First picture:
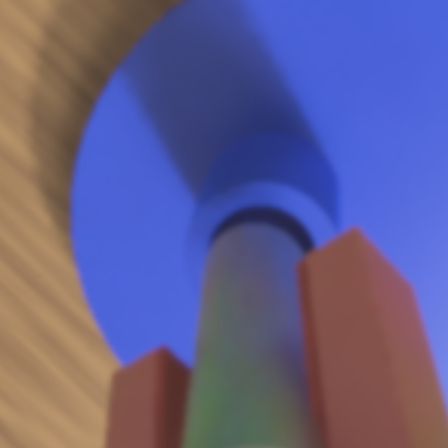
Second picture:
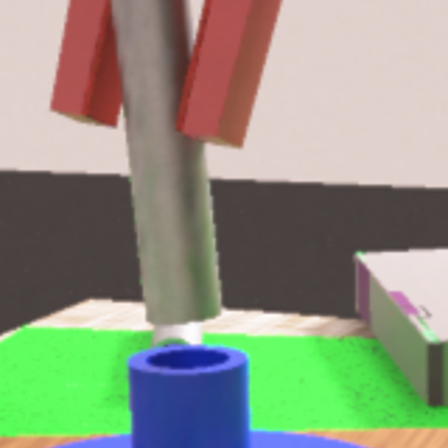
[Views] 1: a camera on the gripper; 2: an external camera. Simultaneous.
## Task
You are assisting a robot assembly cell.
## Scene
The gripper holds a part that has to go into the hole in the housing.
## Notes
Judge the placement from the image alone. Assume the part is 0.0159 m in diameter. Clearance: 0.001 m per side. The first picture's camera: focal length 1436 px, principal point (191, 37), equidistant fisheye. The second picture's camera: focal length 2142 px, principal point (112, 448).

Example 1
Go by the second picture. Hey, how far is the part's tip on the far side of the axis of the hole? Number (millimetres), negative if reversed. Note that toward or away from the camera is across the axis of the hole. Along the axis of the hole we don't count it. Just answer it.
-0.7

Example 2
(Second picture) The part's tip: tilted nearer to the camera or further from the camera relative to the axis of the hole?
Nearer

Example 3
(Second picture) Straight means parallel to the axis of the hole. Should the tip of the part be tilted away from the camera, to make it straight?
Yes
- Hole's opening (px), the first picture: (261, 258)
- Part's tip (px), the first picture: (254, 273)
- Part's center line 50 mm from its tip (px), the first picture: (255, 393)
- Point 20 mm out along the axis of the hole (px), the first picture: (253, 302)
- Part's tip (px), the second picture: (184, 317)
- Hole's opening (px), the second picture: (187, 358)
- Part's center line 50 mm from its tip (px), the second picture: (158, 74)
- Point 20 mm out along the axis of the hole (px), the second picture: (184, 264)
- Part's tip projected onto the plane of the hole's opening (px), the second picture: (186, 359)
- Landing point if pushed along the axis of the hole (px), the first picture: (258, 254)
